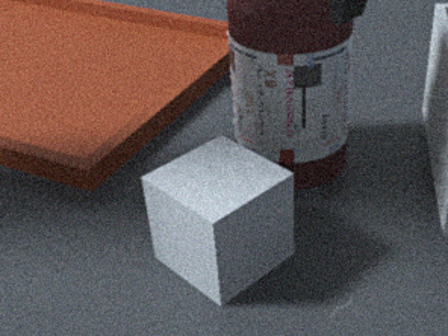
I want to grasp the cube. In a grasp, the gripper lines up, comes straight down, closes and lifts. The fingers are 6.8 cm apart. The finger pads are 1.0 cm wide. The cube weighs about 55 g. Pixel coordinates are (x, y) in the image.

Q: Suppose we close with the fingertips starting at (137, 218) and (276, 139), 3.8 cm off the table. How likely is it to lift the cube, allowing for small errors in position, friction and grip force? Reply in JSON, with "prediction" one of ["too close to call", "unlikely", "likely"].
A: {"prediction": "too close to call"}
